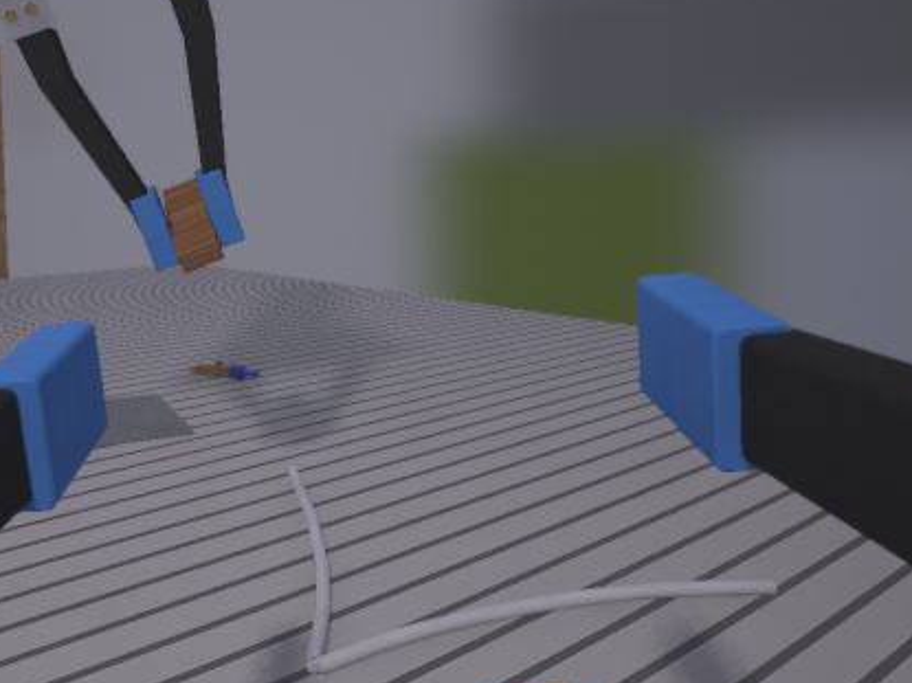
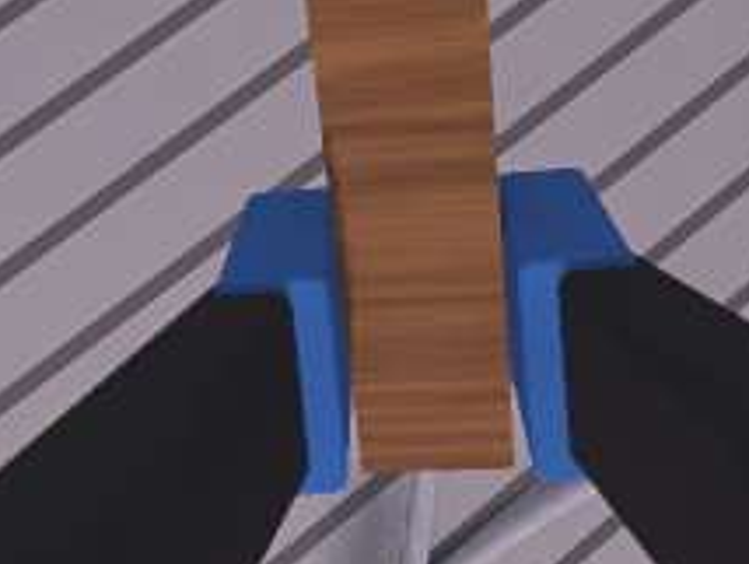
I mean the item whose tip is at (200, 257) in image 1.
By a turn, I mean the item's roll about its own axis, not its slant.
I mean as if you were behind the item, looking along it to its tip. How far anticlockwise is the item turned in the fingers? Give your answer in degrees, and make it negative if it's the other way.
-2

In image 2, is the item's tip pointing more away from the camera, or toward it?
away
